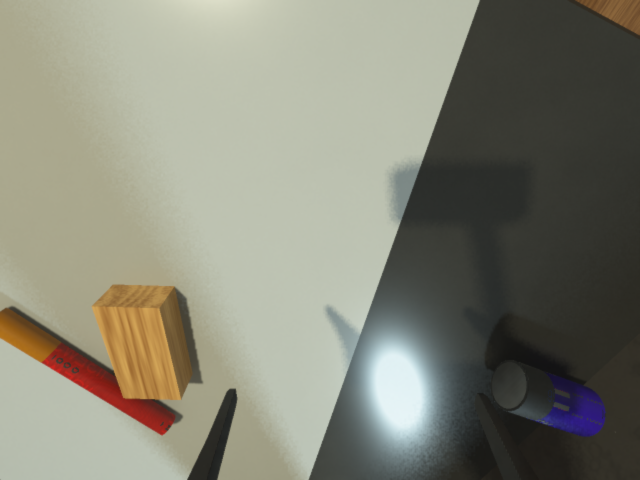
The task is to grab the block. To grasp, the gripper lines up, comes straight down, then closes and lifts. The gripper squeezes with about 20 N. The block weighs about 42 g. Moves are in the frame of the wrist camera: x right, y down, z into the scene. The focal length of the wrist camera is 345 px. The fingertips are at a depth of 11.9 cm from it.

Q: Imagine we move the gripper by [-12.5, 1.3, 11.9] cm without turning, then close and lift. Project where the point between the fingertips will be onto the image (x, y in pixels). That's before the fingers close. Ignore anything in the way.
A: [155, 337]

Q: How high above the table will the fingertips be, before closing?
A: 0.2 cm

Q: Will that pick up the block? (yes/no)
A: yes

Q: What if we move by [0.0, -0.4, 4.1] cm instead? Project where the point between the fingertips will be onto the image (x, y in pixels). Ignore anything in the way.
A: [346, 348]

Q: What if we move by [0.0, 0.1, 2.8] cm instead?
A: [348, 369]
